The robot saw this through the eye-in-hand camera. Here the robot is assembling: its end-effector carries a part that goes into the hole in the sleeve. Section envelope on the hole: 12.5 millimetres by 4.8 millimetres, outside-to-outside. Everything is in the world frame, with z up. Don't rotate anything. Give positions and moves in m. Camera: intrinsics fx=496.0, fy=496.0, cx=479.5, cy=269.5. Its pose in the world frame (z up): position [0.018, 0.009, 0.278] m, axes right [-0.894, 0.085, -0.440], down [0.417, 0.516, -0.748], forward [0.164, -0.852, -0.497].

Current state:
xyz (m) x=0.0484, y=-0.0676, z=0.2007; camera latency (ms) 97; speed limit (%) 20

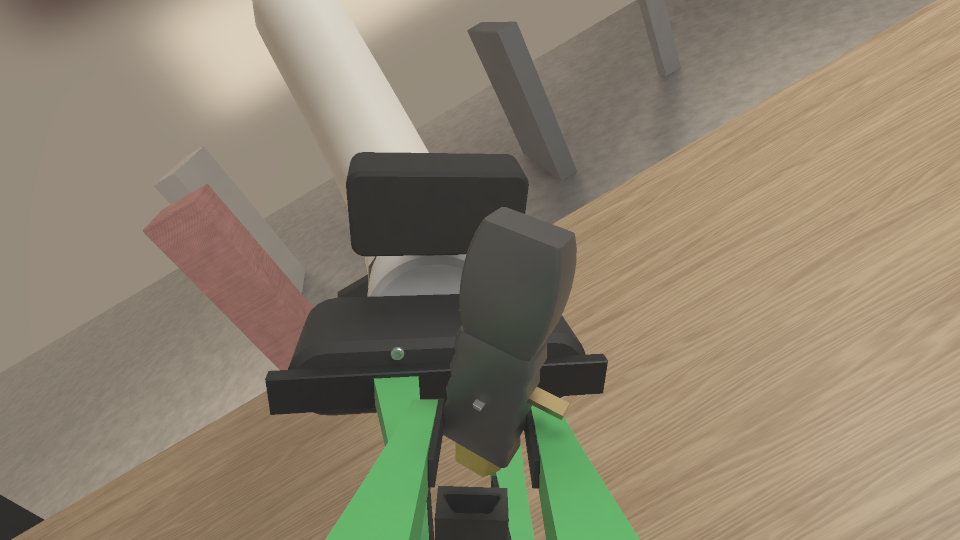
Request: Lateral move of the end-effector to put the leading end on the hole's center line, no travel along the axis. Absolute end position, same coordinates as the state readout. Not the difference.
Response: x=0.0486, y=-0.0635, z=0.2011
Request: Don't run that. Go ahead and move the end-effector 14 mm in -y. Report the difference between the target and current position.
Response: x=0.0000, y=-0.0140, z=0.0000
